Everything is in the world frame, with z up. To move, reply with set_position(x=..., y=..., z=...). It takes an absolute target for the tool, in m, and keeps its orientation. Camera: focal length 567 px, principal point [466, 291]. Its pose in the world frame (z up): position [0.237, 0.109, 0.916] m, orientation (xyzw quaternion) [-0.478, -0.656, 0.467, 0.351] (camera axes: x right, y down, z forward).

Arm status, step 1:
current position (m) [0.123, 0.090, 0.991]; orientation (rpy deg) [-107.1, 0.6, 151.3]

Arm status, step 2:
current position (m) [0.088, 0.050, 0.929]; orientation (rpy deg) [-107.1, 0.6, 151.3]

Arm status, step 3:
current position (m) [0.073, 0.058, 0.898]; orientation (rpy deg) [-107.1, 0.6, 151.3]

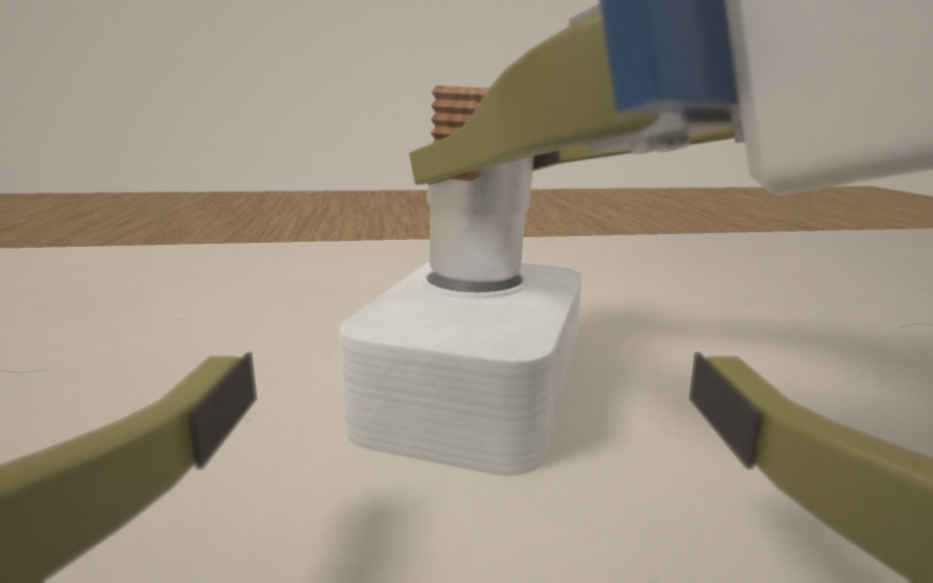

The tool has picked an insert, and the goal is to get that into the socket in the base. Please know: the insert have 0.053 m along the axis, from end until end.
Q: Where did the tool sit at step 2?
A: [0.088, 0.050, 0.929]
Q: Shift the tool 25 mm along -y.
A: set_position(x=0.073, y=0.033, z=0.898)
